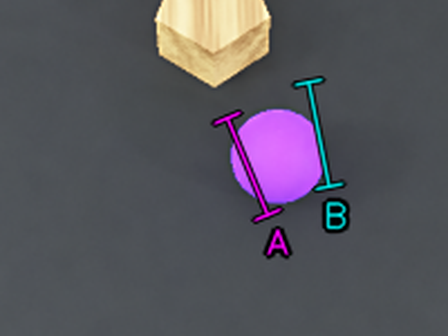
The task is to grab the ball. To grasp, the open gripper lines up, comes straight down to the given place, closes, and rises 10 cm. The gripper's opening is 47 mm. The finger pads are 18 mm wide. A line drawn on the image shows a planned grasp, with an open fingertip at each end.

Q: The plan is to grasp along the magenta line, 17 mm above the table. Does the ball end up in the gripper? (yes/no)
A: yes
